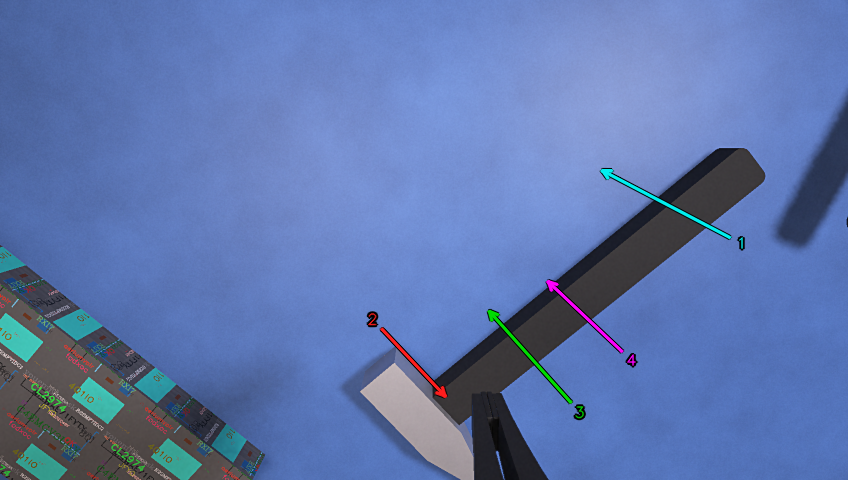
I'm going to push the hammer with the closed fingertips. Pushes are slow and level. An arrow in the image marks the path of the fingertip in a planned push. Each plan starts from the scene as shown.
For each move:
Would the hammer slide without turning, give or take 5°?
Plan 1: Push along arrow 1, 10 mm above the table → No.
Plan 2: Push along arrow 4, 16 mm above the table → No.
